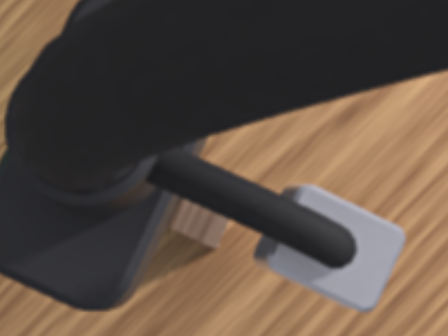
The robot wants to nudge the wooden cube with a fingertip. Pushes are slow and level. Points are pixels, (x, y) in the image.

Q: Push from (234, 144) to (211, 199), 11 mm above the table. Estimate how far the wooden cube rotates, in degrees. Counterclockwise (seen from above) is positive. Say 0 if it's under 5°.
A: 0
